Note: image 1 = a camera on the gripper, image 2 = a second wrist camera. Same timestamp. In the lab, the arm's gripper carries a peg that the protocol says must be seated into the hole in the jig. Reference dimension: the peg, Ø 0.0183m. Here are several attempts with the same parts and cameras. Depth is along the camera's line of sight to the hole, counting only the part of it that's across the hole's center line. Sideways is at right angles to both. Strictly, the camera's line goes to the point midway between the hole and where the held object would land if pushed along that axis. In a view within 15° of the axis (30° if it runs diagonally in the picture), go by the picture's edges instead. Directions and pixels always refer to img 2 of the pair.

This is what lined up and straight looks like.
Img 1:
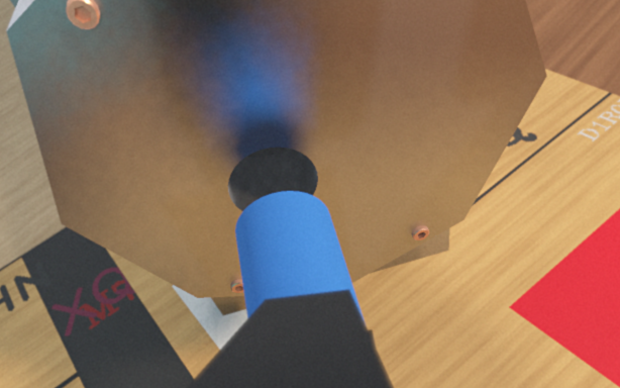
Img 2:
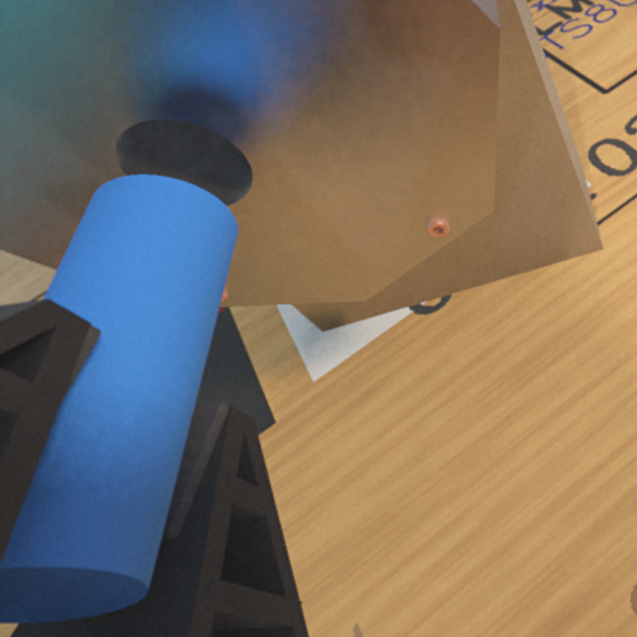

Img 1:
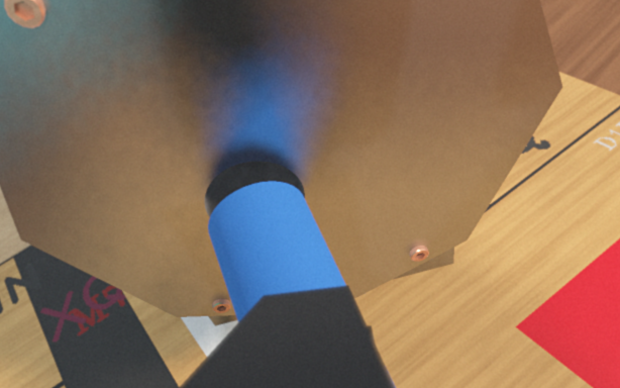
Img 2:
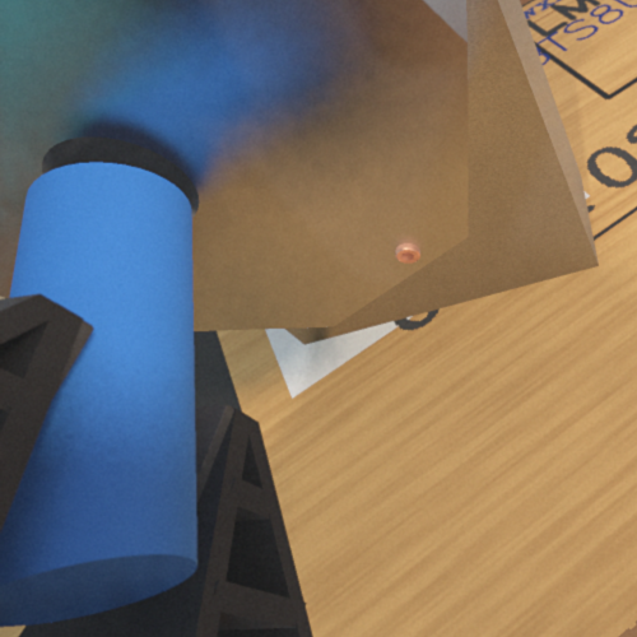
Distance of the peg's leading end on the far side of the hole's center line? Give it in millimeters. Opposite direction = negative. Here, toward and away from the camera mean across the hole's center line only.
0.0
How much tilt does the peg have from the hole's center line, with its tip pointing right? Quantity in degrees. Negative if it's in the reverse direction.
-12

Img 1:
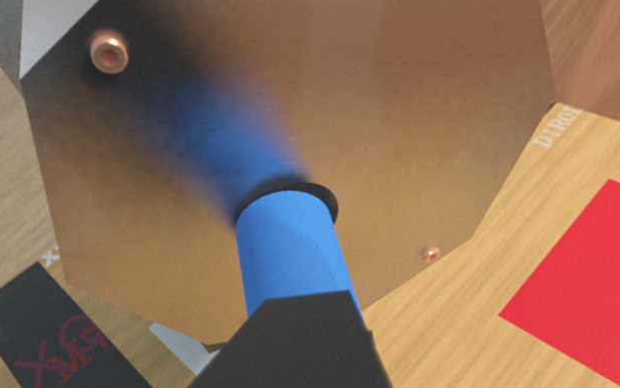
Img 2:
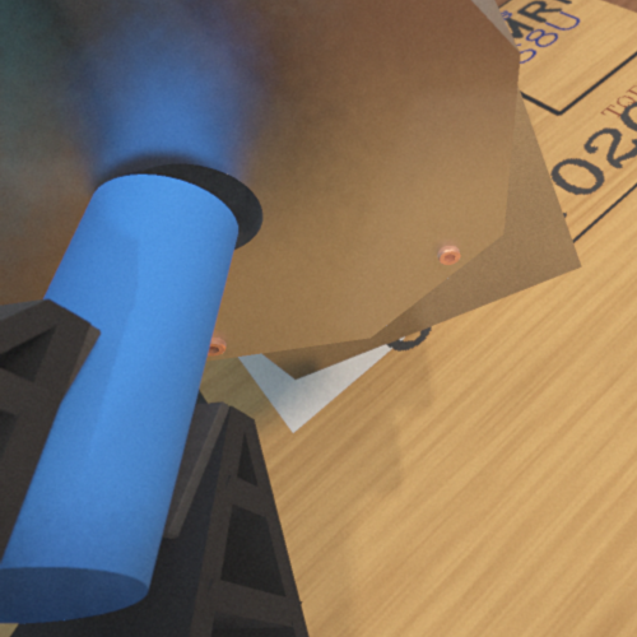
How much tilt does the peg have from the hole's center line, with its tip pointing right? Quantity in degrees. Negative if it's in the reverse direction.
6

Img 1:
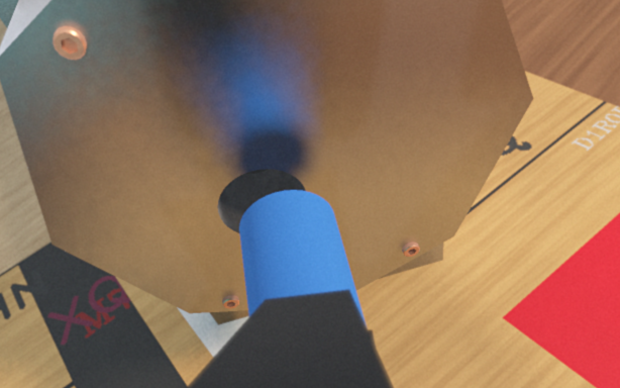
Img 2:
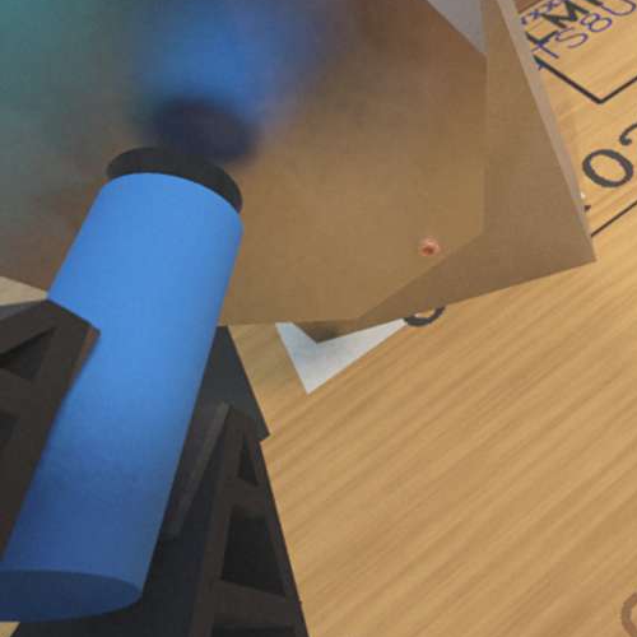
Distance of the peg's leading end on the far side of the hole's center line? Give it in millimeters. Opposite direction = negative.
-4.7
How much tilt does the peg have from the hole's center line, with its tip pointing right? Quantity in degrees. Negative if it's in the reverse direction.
1

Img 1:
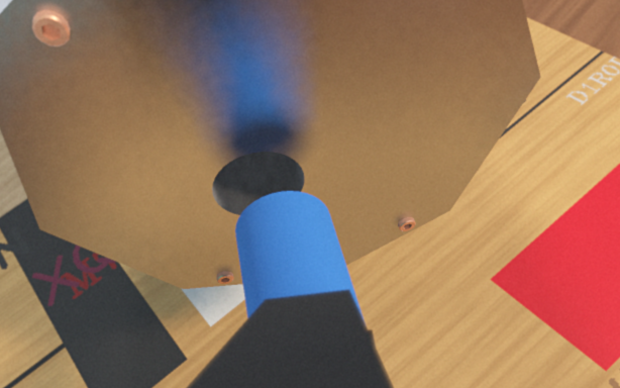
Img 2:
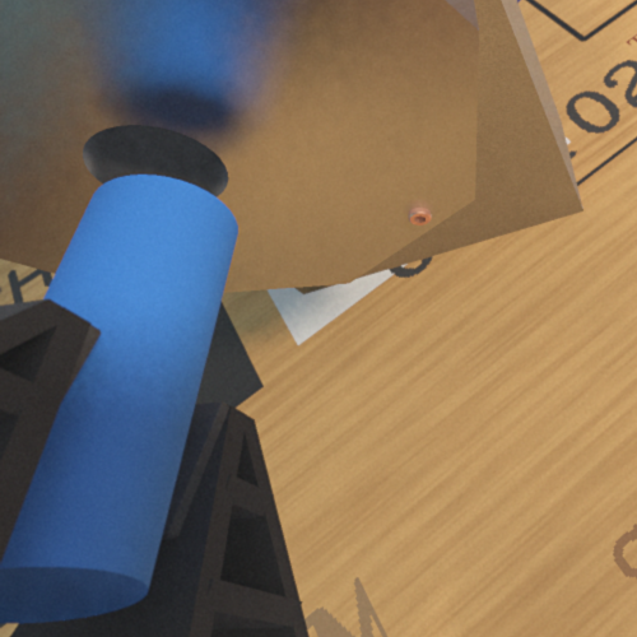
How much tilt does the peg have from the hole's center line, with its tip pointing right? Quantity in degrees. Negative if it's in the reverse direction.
5
